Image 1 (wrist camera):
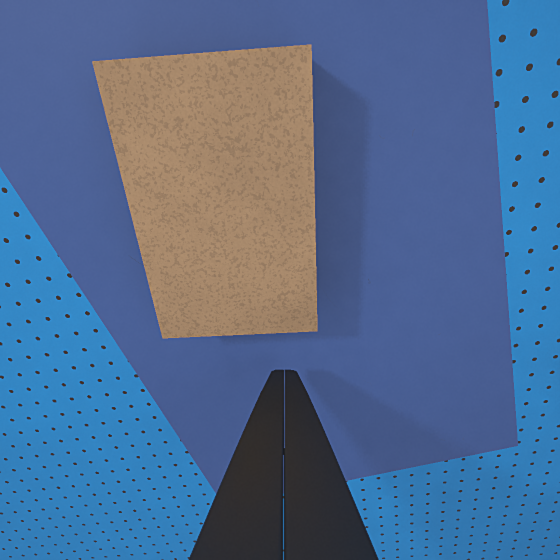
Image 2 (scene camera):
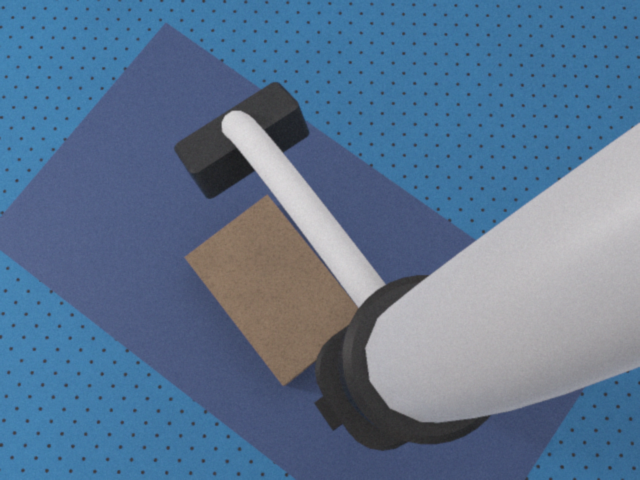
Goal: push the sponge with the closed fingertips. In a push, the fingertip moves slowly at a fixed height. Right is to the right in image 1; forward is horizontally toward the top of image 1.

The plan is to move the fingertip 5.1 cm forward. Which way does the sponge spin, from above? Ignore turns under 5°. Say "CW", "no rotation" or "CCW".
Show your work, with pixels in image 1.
The push goes from (284, 372) to (284, 284).
In image 1, it goes mostly up.
The center of mass is at (228, 207). Projected to the push's height, it's at (226, 212).
The push's line passes right of the center of mass.
Pushing up, right of the center of mass, turns it counterclockwise.
Answer: CCW

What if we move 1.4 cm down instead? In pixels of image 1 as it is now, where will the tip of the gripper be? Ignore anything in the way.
(284, 355)

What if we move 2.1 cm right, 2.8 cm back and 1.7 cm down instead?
(319, 390)

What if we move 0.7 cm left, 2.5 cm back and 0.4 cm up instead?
(271, 413)

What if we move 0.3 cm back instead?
(284, 376)

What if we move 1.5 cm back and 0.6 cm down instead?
(284, 387)
